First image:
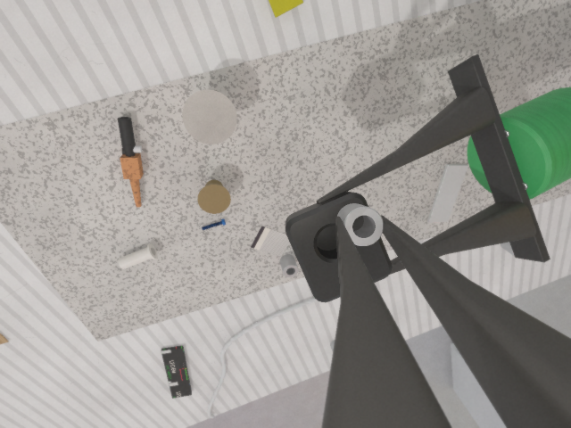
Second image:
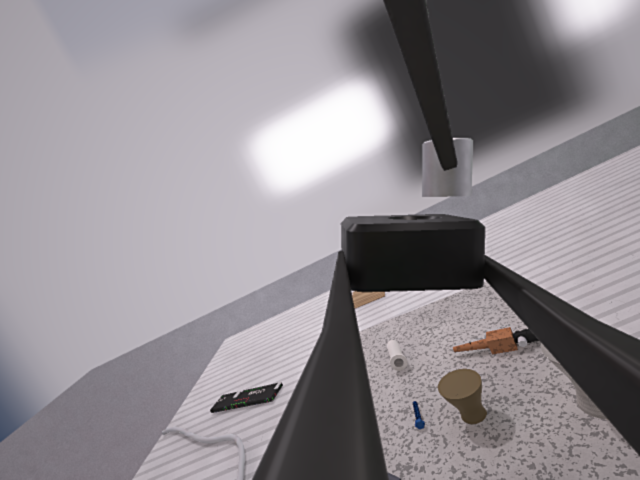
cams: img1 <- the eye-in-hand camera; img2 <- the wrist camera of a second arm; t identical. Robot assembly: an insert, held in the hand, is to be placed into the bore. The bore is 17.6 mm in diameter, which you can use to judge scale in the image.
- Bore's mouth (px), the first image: (333, 243)
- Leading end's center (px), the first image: (353, 220)
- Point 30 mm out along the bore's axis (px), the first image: (345, 257)
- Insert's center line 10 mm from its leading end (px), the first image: (358, 223)
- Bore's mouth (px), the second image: (414, 217)
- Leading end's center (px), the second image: (446, 196)
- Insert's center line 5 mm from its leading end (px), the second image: (446, 182)
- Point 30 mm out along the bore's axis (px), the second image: (414, 141)
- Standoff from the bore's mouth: 8.5 mm
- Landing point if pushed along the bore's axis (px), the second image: (445, 219)
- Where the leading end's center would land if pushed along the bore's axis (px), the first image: (350, 218)
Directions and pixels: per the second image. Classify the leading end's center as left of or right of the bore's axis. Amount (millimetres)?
11.8 mm right
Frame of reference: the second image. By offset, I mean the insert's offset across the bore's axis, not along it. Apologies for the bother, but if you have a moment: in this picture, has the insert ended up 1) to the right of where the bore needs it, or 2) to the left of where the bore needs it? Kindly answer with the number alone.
1
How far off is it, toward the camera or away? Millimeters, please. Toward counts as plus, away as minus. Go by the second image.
+9.6 mm
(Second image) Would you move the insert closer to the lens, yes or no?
No
